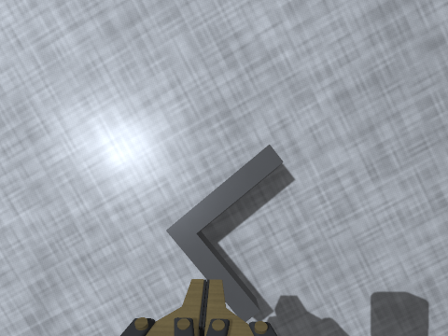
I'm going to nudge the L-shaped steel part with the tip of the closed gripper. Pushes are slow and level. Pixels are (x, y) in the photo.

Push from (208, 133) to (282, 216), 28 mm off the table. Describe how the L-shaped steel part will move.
It slides, and turns clockwise by about 50° (seen from above).
